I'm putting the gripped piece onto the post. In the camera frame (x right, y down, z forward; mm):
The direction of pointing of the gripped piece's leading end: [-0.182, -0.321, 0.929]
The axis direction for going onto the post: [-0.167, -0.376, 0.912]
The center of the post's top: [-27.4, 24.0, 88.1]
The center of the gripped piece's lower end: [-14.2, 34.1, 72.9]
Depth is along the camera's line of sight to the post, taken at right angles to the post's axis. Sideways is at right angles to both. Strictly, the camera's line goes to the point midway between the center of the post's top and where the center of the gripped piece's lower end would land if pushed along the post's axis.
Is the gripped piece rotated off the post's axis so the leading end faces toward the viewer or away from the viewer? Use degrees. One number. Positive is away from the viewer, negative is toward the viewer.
3

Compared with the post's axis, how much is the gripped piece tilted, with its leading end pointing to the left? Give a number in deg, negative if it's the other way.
0

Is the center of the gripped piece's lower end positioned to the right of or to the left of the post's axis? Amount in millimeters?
Right, 10 mm

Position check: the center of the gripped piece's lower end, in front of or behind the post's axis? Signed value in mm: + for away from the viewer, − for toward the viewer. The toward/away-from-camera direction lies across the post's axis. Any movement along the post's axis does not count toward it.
2
